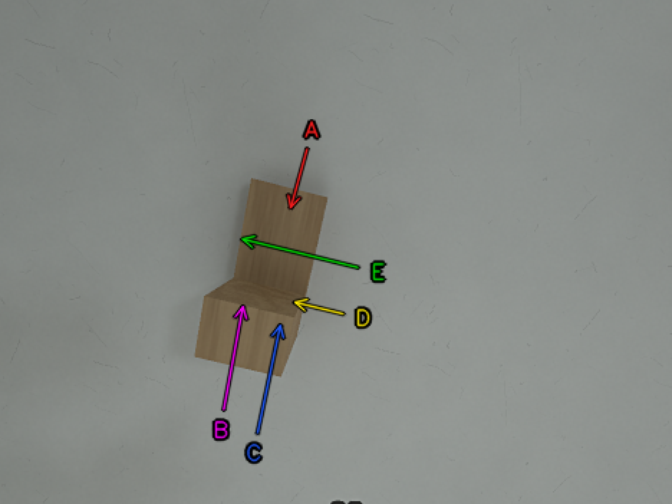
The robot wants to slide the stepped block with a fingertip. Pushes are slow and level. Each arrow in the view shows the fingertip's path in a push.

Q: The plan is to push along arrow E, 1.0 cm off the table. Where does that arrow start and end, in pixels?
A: From (358, 267) to (242, 239)

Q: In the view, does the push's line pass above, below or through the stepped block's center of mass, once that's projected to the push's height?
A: Above it

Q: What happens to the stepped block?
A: It slides, and turns counterclockwise by about 55° (seen from above).
